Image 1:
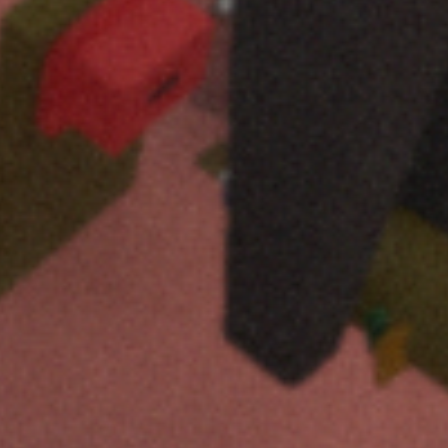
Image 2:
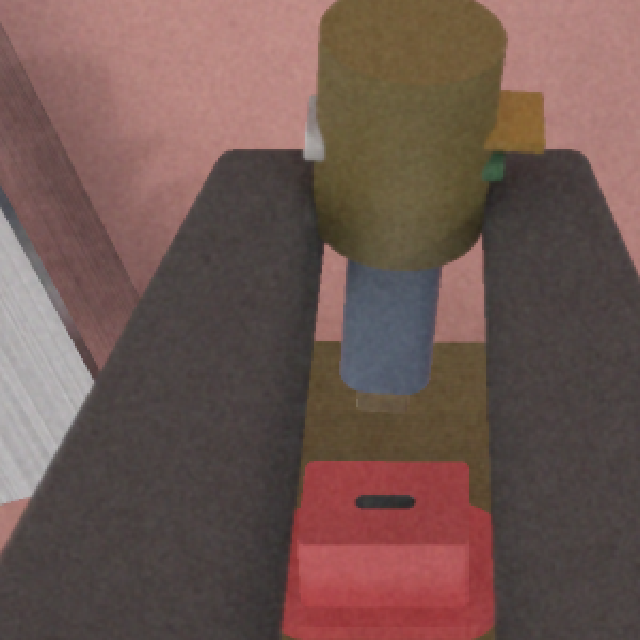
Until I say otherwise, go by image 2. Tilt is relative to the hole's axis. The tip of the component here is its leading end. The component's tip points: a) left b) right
a

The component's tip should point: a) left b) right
b

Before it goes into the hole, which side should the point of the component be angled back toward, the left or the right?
It should be angled back toward the right.

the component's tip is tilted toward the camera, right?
no

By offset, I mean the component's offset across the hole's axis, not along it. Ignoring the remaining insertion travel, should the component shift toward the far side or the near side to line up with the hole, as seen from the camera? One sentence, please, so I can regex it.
It should shift toward the near side.
